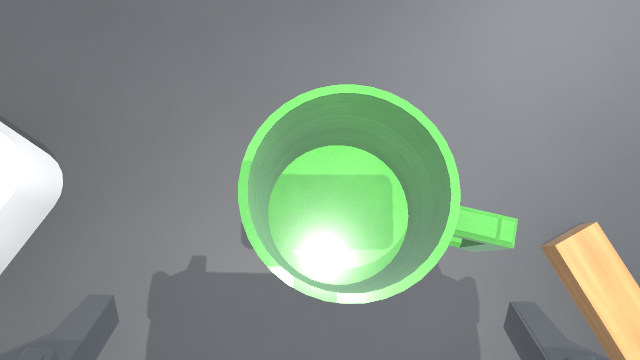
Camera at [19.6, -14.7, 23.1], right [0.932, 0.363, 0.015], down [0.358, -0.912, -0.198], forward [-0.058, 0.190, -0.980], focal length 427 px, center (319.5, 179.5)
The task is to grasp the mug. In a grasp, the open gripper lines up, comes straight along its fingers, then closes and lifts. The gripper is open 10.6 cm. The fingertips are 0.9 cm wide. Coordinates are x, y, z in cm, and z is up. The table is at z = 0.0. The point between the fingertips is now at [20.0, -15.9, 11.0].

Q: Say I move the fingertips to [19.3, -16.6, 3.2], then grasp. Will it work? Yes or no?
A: No
